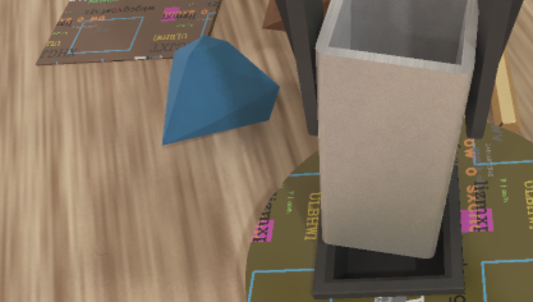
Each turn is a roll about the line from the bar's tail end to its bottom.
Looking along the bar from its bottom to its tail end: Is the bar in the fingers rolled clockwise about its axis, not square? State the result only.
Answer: No

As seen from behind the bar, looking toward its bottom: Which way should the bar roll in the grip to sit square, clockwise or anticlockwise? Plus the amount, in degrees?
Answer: 7 degrees anticlockwise

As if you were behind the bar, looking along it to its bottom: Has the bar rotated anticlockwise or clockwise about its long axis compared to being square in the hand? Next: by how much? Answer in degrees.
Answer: 7 degrees clockwise

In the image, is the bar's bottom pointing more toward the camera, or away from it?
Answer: Away
